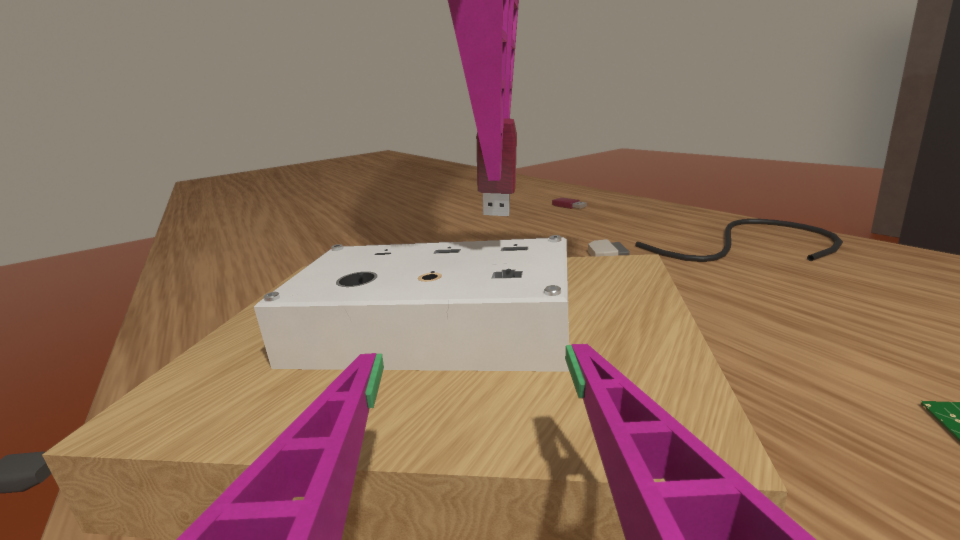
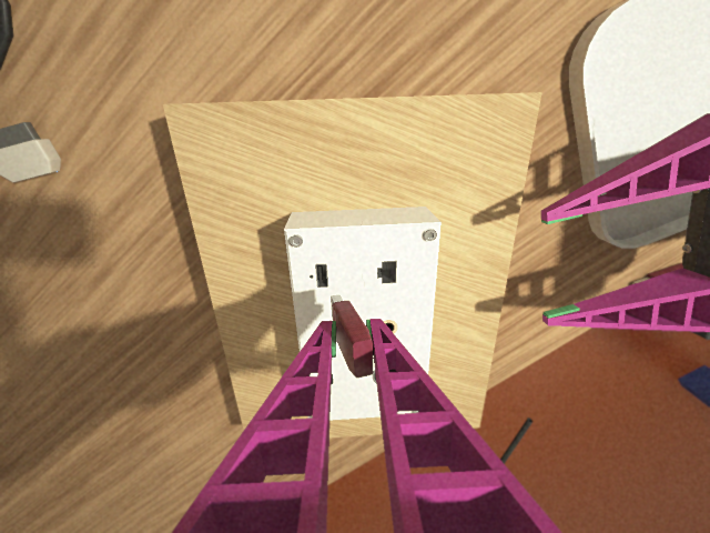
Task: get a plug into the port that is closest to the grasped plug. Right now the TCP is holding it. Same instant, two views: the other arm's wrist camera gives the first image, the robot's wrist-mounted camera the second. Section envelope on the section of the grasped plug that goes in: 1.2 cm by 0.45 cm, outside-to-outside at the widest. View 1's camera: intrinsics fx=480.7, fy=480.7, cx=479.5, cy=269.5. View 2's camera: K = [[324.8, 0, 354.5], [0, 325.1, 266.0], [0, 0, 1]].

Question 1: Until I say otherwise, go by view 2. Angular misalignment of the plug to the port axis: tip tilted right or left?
Left
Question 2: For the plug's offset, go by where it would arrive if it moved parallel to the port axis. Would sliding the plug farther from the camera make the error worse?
Yes
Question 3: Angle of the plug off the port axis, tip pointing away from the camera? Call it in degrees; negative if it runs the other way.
8
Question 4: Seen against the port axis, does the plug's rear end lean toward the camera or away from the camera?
Toward
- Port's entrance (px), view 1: [514, 248]
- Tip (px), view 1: [496, 213]
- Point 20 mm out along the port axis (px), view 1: [511, 208]
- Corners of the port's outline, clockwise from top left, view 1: [502, 247], [527, 246], [526, 249], [501, 250]
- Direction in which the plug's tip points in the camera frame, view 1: [0.02, 0.82, 0.57]
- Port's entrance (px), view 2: [322, 275]
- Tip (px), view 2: [335, 307]
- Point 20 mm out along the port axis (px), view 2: [320, 295]
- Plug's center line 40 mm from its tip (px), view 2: [360, 354]
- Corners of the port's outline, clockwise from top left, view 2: [316, 264], [325, 264], [327, 286], [318, 286]
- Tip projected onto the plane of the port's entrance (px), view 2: [335, 286]
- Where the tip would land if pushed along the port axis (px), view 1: [499, 253]
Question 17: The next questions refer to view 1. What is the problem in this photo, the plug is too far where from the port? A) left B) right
A
